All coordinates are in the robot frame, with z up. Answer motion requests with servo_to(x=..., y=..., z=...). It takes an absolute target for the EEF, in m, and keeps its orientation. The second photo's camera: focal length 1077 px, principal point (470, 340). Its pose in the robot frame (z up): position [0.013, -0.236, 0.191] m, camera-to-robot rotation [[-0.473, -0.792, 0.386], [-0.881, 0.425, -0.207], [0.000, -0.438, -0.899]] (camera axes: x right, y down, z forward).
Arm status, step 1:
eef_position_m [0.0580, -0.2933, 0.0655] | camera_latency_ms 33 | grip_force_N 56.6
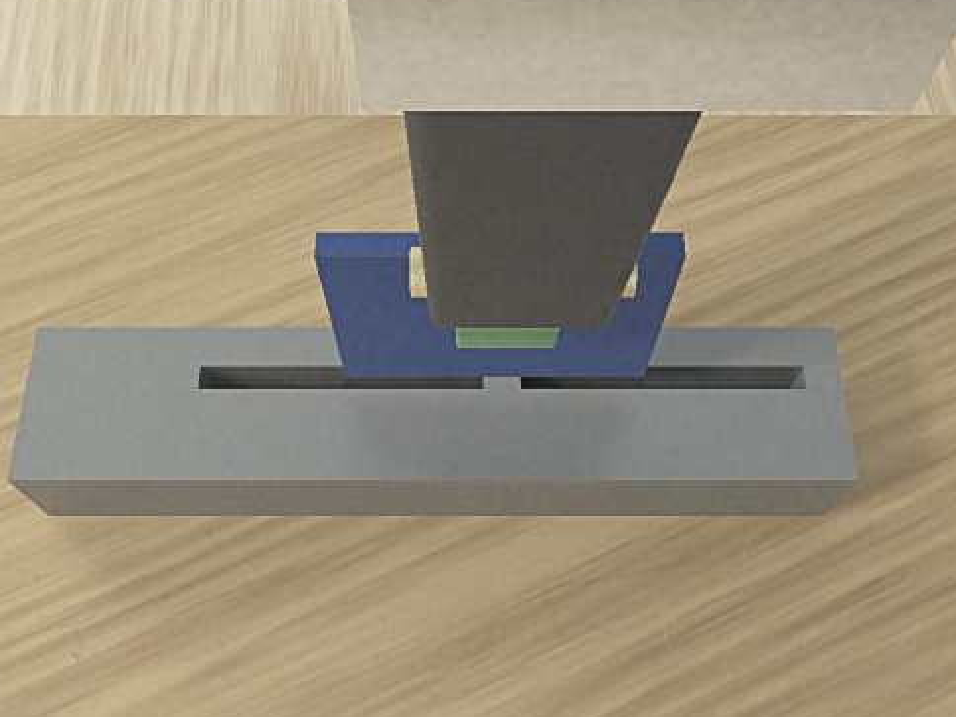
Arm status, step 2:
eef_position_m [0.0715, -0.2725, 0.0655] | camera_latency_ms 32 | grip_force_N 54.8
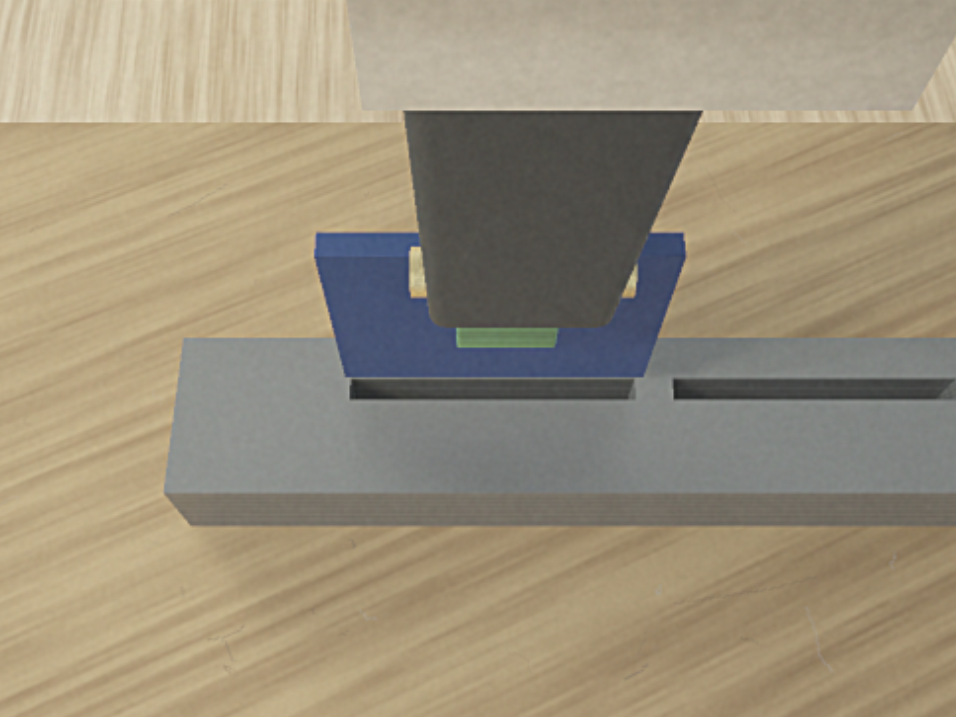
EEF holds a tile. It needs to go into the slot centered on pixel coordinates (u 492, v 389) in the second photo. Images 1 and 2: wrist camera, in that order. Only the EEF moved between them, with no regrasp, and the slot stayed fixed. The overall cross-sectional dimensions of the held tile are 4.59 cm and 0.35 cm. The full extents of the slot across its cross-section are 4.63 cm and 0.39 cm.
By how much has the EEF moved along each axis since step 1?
[0.0135, 0.0208, 0.0000]
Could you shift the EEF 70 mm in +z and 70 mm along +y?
servo_to(x=0.0715, y=-0.2025, z=0.1355)
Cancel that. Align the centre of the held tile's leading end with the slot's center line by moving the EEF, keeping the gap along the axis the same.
servo_to(x=0.0716, y=-0.2725, z=0.0655)
